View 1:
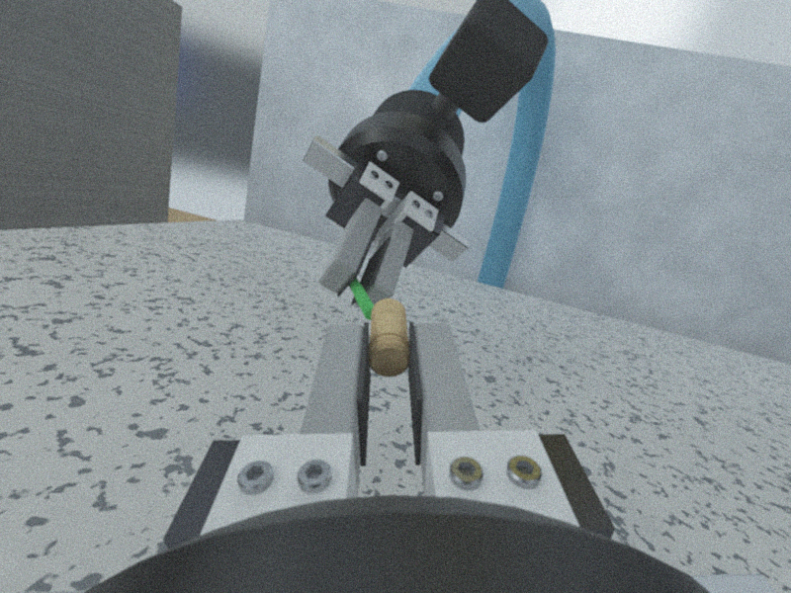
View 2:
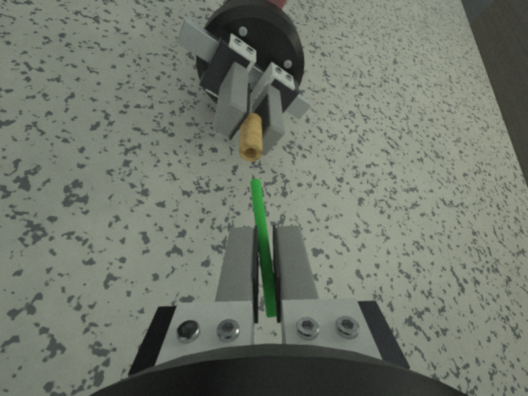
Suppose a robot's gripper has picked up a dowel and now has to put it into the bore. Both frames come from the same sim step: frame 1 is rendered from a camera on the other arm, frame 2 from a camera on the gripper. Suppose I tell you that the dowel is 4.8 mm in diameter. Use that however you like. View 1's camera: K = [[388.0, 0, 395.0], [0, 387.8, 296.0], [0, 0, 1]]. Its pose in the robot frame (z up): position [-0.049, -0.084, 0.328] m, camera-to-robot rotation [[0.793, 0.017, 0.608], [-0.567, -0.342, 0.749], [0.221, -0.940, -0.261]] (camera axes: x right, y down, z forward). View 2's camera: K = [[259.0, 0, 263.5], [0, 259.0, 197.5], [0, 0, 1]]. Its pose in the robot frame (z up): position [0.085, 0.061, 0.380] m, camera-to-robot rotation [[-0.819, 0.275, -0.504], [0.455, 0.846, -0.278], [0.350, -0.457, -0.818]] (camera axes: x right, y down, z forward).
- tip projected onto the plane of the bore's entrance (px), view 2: [255, 166]
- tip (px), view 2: [255, 180]
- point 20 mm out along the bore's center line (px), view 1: [388, 286]
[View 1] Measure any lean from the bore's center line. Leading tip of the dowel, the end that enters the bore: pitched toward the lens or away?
Toward the lens
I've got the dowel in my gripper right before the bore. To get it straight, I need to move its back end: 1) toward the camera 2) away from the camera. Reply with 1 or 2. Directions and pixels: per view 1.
1
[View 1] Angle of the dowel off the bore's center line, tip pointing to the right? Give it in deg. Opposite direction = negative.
+13
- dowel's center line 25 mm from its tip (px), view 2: [261, 232]
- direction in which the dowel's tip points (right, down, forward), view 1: [0.25, 0.30, -0.92]
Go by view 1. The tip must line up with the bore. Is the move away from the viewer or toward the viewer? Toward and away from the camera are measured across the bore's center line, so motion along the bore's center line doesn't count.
toward
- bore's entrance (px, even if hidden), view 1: [388, 313]
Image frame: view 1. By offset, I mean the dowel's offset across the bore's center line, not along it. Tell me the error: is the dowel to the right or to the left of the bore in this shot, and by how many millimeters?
To the left, 5.8 millimeters
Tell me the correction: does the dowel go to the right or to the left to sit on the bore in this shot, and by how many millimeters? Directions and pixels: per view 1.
To the right, 5.8 millimeters
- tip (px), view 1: [371, 314]
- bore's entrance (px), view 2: [250, 153]
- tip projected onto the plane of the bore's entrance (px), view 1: [370, 328]
